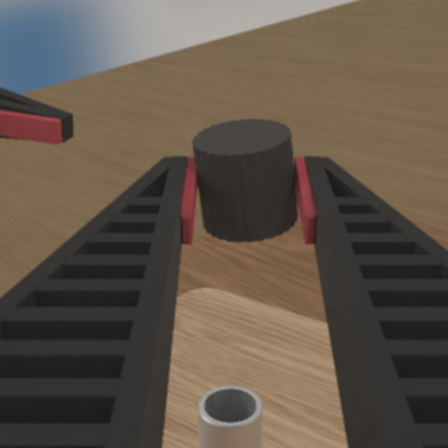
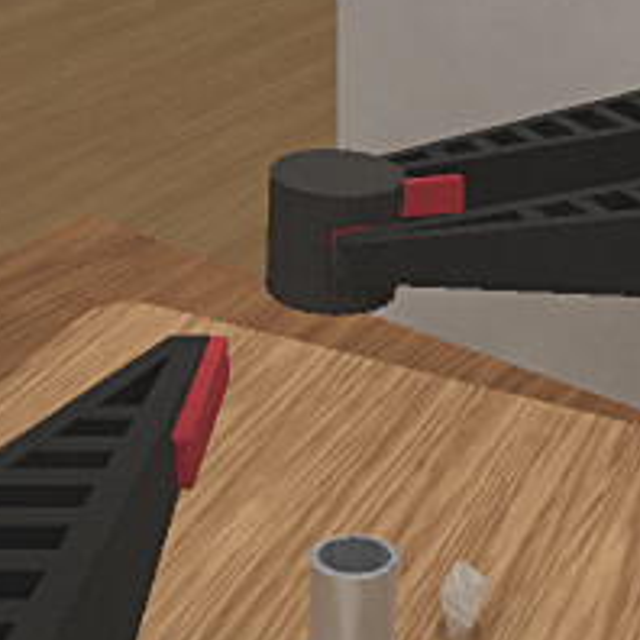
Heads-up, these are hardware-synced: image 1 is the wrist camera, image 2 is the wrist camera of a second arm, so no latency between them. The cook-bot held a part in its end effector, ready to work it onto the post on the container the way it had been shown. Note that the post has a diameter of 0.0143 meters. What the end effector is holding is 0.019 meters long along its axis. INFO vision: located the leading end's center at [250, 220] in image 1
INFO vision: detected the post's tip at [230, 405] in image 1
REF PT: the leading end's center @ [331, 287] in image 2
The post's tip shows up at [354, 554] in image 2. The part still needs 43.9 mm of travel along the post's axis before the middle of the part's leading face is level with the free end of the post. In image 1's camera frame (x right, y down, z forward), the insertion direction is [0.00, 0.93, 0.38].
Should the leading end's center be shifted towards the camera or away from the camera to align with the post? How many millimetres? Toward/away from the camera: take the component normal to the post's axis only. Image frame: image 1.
towards, 3.5 mm
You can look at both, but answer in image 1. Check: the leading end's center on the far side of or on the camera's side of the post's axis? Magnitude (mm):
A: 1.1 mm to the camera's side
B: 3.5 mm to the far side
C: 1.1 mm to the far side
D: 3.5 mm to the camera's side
B
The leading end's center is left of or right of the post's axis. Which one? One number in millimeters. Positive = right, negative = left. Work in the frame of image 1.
+4.1
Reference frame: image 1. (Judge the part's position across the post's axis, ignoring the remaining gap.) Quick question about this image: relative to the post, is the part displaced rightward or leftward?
It's displaced rightward.
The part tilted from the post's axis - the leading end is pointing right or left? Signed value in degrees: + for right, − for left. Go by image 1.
+6
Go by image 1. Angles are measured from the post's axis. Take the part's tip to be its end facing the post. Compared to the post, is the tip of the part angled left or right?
Right.
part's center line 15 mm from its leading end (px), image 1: [243, 152]
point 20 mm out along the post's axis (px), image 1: [230, 328]
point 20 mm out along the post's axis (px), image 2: [357, 440]
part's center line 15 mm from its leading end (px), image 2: [336, 194]
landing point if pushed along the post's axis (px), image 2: [325, 545]
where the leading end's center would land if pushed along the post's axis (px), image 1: [248, 395]
